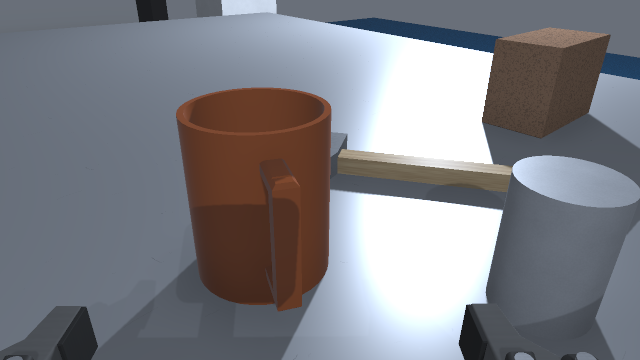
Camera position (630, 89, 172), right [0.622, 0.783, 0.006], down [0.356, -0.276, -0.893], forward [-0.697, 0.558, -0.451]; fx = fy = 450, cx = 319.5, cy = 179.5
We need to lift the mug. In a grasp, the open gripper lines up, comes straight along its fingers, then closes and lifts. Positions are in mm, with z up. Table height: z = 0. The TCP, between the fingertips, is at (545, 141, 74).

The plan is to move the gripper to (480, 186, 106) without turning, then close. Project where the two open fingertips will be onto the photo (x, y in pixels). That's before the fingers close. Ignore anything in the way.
(147, 127) and (407, 127)

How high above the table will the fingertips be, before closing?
106 mm

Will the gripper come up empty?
Yes.

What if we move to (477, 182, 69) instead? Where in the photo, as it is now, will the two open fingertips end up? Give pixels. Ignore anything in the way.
(149, 205) and (388, 204)

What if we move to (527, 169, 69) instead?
(165, 273) and (464, 271)

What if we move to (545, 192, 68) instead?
(247, 273) and (544, 272)
